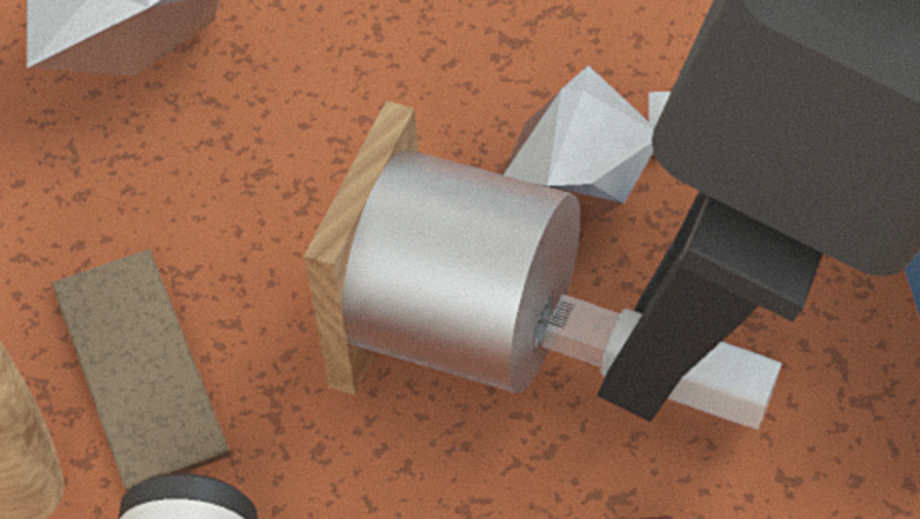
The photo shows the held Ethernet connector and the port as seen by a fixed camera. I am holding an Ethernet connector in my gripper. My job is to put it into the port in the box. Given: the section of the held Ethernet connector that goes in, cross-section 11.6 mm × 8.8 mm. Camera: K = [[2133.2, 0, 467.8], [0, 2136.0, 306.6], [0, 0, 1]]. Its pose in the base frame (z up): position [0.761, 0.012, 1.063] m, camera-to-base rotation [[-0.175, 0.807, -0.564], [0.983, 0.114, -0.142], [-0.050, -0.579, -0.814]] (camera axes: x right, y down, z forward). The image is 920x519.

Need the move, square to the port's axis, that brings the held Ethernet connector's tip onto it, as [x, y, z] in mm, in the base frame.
[0.9, -0.2, 0.0]
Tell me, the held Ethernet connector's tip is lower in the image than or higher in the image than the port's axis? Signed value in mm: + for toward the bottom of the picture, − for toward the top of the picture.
-0.7
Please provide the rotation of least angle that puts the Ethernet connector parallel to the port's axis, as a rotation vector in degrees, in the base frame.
[5, -1, 1]
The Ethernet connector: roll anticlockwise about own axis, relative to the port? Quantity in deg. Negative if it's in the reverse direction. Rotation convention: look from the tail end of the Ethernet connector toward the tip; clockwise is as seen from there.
-5
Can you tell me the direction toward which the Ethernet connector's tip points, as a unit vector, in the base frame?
[-0.21, -0.97, 0.08]
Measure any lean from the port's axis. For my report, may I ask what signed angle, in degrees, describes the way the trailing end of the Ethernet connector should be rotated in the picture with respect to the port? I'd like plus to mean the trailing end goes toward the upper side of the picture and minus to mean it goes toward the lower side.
+3°
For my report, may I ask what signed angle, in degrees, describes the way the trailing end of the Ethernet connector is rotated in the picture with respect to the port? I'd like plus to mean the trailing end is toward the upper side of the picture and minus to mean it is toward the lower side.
-3°
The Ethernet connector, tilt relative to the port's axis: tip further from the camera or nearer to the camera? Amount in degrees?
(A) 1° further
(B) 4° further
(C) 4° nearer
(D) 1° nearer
C
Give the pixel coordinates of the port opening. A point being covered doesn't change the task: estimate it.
(543, 320)
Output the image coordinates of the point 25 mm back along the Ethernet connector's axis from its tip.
(652, 355)
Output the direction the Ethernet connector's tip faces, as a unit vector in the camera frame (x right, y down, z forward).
[-0.93, -0.33, 0.19]
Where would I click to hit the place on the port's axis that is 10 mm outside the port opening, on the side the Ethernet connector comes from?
(583, 332)
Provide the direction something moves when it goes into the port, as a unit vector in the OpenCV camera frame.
[-0.93, -0.27, 0.25]
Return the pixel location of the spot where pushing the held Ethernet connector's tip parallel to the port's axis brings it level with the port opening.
(544, 317)
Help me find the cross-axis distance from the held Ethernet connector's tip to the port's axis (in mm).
0.9
